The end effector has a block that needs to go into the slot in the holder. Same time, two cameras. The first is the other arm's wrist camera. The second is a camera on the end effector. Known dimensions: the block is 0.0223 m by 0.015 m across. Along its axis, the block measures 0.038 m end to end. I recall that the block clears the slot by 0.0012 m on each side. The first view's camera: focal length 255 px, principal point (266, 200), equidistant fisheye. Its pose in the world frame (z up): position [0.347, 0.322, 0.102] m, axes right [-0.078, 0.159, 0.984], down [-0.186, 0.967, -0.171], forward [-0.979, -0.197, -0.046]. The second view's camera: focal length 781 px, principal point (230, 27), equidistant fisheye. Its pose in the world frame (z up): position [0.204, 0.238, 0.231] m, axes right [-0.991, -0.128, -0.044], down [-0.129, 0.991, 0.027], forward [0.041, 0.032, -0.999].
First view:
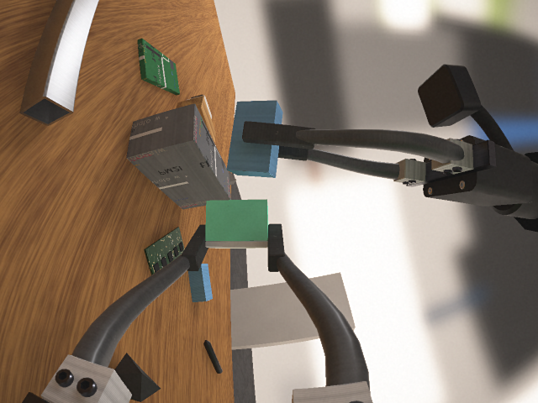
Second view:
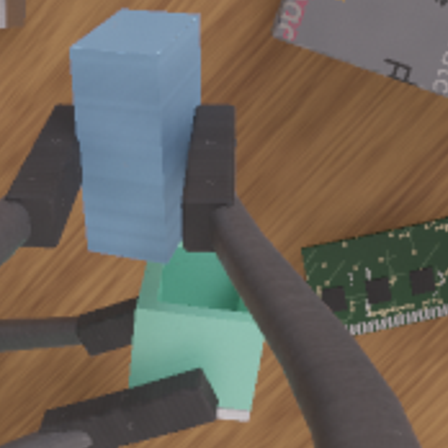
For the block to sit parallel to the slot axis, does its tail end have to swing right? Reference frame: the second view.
Yes

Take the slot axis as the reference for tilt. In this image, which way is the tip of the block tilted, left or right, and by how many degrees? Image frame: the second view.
Right, 8 degrees

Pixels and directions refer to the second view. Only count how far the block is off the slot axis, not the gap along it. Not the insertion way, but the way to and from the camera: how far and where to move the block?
7.8 mm farther from the camera

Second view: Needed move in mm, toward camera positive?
-7.8 mm

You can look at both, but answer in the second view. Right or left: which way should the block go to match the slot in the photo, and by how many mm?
Right, 12.0 mm

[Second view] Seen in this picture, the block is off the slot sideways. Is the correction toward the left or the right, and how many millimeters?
Toward the right, 12.0 mm

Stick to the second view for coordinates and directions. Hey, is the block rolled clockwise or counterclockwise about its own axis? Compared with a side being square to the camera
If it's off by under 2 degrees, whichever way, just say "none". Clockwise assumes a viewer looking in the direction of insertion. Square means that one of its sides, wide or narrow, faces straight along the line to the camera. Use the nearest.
Clockwise

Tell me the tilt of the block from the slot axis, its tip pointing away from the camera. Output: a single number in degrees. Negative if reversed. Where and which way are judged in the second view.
8

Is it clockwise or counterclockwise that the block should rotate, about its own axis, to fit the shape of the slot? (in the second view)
Counterclockwise

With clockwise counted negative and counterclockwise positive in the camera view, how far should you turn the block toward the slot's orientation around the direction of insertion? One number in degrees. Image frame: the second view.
+14°

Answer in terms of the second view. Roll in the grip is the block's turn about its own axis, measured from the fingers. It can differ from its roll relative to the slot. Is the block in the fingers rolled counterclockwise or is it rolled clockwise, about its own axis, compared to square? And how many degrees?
Clockwise, 14 degrees

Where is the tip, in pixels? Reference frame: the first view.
(251, 174)

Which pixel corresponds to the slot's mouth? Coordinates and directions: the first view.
(239, 204)

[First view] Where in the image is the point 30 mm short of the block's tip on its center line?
(258, 120)

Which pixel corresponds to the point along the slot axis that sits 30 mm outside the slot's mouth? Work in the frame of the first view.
(239, 154)

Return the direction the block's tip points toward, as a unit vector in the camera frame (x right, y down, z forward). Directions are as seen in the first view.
[-0.11, 0.99, -0.06]

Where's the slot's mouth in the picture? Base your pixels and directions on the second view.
(204, 277)

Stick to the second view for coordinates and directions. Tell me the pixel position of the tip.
(148, 225)

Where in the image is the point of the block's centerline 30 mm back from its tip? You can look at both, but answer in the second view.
(140, 77)

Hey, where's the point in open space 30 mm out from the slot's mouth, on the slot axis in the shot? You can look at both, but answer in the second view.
(223, 139)

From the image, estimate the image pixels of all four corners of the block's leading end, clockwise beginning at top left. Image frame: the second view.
(132, 192), (203, 202), (167, 264), (88, 251)

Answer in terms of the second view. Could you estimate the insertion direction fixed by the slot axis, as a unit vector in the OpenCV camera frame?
[-0.13, 0.98, 0.17]

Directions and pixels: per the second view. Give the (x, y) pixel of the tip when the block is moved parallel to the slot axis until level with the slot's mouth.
(142, 288)

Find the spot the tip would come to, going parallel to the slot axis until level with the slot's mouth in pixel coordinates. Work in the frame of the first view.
(251, 199)

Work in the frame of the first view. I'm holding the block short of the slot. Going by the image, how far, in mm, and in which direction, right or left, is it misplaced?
6.7 mm, right

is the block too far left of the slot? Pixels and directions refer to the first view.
no

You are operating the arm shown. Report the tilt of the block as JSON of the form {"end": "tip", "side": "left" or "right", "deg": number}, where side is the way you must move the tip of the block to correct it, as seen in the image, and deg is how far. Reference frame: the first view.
{"end": "tip", "side": "right", "deg": 7}
